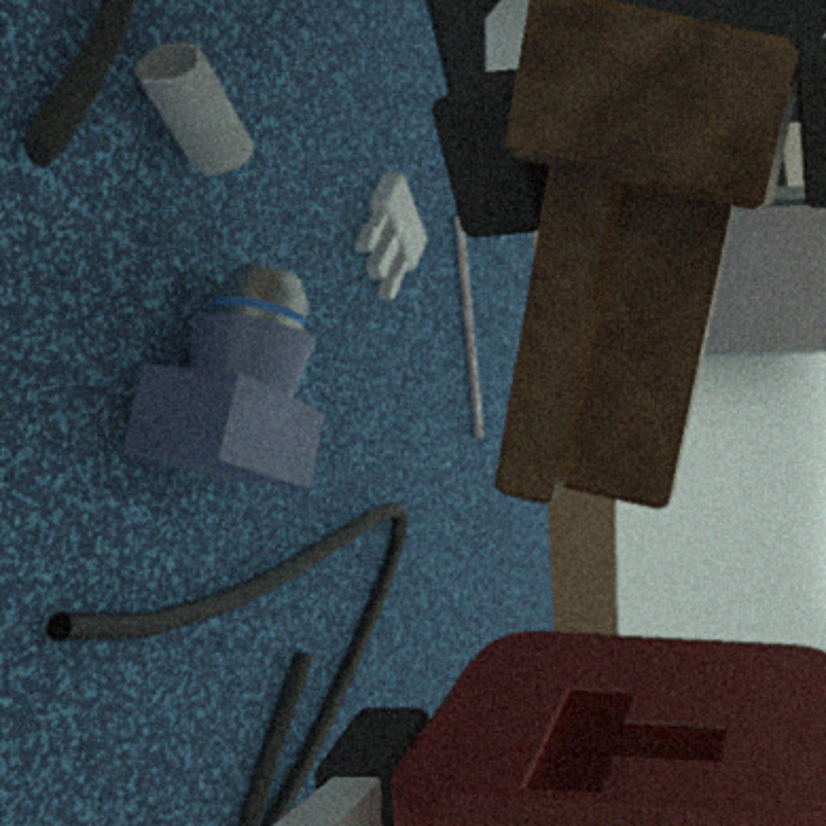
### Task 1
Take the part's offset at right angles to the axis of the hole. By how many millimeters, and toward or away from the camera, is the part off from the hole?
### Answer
11.0 mm away from the camera.
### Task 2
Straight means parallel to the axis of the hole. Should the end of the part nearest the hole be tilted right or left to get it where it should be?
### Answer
right
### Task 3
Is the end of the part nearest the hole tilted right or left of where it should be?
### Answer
left
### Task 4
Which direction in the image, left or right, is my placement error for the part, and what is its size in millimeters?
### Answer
Left, 4.9 mm
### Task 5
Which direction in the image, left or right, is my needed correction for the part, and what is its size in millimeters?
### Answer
Right, 4.9 mm
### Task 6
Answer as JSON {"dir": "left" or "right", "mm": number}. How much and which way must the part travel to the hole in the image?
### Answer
{"dir": "right", "mm": 4.9}
